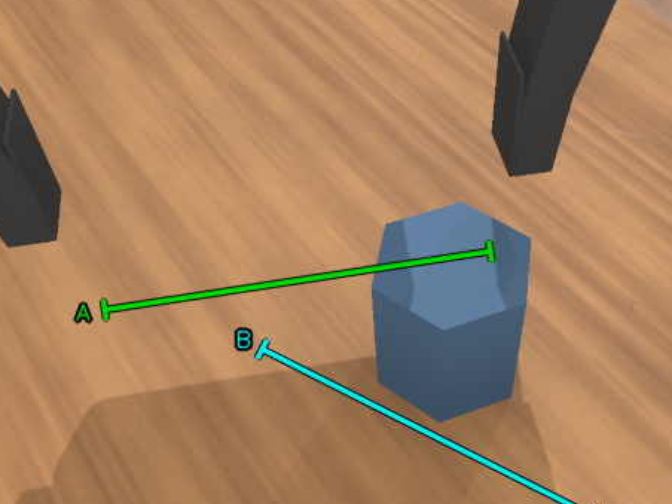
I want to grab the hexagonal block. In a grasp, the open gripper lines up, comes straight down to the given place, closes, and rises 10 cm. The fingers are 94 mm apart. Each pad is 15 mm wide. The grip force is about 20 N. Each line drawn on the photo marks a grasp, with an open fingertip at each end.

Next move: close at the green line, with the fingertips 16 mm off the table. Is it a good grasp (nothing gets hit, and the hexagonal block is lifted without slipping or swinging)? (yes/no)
no
